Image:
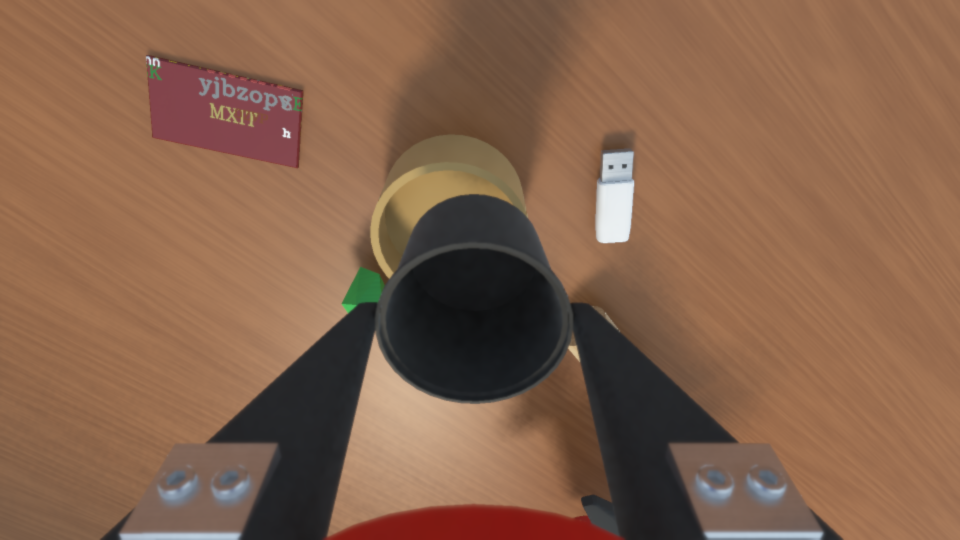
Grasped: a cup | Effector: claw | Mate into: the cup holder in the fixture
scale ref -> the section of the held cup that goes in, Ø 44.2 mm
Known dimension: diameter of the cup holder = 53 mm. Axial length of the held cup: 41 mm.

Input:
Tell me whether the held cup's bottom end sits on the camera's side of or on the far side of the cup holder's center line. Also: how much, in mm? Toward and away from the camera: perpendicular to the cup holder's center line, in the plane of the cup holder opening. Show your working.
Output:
Leading end at [474, 256], cup holder at [450, 239]
Gap along the axis ≈ 20.9 mm
Pushed straight in, it lands at [474, 228]
Its miss has a component of 11.4 px towards the camera
Scale that way ≈ 2.44 px/mm
Offset = 11.4 / 2.44 = 4.7 mm
Final answer: camera's side, 4.7 mm

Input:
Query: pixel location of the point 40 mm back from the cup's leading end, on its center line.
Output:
[474, 328]

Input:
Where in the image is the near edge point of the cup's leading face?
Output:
[478, 194]

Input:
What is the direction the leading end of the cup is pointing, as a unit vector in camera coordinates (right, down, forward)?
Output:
[-0.01, -0.50, 0.87]

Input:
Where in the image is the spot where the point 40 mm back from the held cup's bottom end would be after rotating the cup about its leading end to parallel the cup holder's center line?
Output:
[474, 328]
